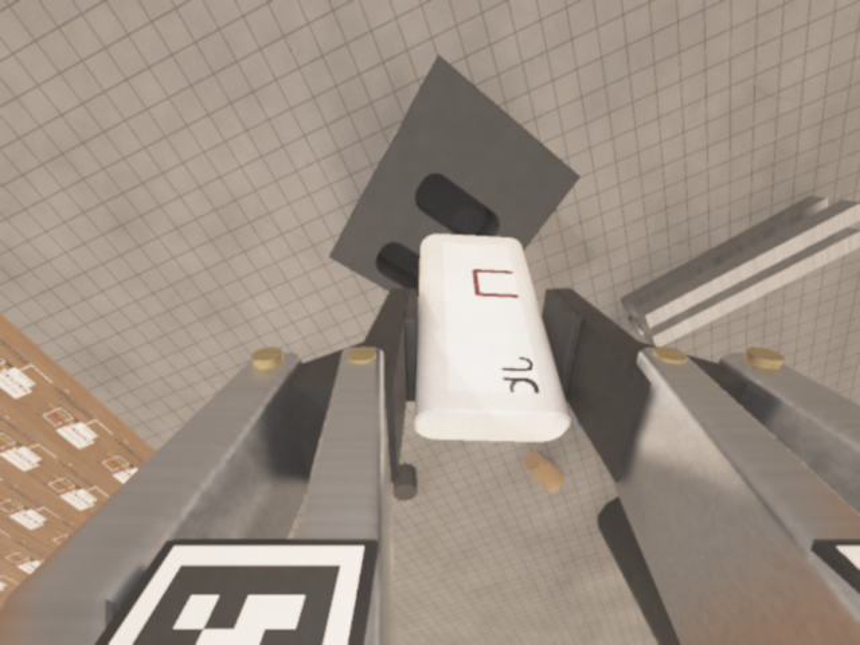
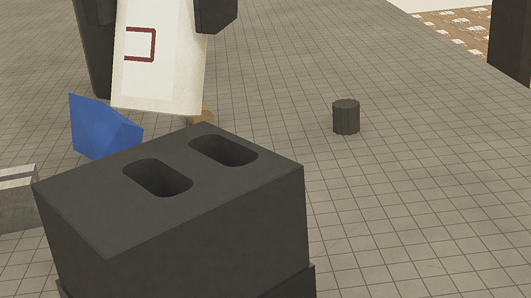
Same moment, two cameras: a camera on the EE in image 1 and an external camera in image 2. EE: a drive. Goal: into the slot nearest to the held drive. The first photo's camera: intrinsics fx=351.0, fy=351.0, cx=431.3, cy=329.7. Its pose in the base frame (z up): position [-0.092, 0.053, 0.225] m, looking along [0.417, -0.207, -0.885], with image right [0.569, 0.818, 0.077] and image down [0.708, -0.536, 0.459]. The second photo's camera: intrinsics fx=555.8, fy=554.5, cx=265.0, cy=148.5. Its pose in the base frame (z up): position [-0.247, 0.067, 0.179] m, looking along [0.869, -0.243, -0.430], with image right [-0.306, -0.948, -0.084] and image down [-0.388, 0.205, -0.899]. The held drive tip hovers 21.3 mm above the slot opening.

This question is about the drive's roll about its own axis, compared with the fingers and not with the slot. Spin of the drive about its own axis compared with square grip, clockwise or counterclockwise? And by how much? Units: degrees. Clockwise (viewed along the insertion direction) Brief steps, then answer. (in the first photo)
Across its tip, its midline runs from (422, 250) to (518, 254)
Square in the fingers, that would run from (422, 252) to (519, 252)
So it's rolled about 4° clockwise
So: Clockwise, 4°
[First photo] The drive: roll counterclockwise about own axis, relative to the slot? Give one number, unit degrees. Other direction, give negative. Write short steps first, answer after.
Across its tip, its midline runs from (422, 250) to (518, 254)
Matched to the slot, that would run from (430, 228) to (506, 273)
So it's rolled about 31° counterclockwise
So: 31
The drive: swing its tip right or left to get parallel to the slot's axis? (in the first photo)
Left
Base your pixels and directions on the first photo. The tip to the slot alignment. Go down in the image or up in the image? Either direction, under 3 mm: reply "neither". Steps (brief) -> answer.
Tip at (470, 252), slot at (458, 212)
Gap along the axis ≈ 21.3 mm
Pushed straight in, it lands at (461, 238)
Its miss has a component of 26.3 px down in the image
Scale that way ≈ 2.63 px/mm
Offset = 26.3 / 2.63 = 10.0 mm
So: Up
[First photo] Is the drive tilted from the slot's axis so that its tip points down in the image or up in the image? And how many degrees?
Up, 21°
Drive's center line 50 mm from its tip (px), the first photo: (485, 374)
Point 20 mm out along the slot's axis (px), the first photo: (467, 221)
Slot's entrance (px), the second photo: (156, 176)
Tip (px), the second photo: (155, 111)
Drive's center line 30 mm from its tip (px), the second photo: (161, 28)
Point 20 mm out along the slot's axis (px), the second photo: (146, 126)
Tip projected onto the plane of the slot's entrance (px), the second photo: (164, 163)
